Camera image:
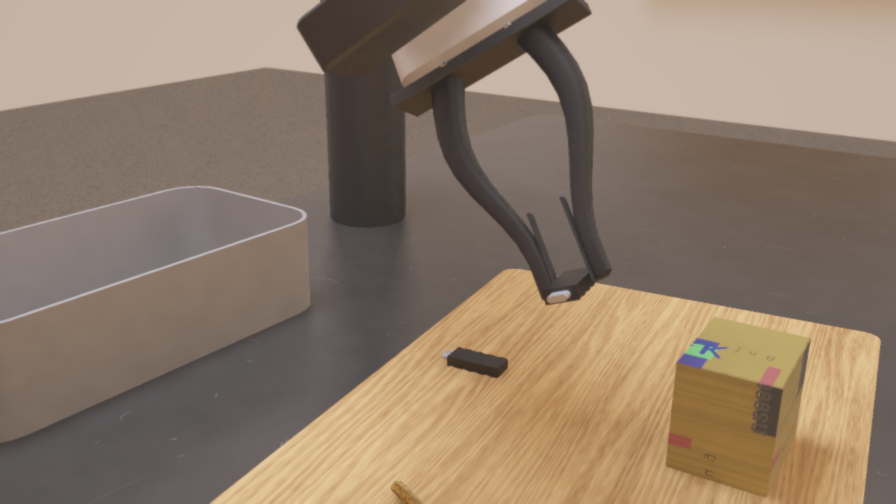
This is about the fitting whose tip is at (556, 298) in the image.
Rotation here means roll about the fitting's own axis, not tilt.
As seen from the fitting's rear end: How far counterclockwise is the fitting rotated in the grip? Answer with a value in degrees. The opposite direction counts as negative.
14
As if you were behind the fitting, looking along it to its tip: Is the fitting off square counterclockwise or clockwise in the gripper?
Counterclockwise
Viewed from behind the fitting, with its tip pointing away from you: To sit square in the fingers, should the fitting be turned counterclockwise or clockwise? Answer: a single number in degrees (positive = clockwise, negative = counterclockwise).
14
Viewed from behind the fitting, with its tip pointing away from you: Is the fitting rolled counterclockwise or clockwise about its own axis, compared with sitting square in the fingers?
Counterclockwise
